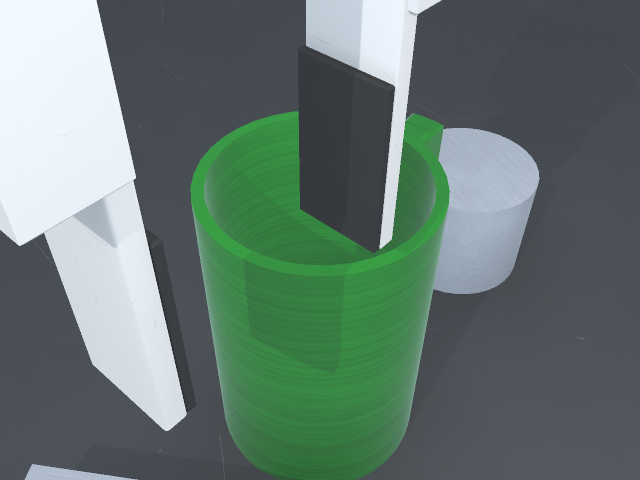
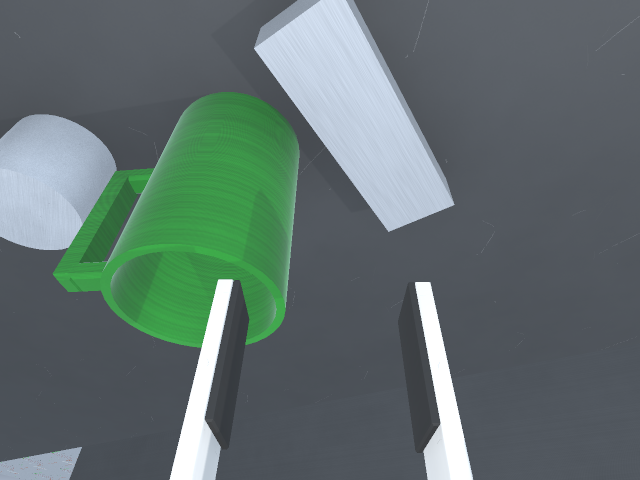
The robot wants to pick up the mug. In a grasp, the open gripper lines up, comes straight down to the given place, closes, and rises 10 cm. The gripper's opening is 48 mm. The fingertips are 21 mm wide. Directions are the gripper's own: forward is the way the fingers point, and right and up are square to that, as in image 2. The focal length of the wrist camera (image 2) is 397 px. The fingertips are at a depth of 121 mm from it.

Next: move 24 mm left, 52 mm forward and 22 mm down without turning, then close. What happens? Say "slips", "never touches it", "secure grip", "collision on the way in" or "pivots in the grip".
secure grip

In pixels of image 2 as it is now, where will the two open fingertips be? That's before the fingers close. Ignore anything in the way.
(216, 229) and (325, 230)

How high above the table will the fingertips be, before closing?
66 mm
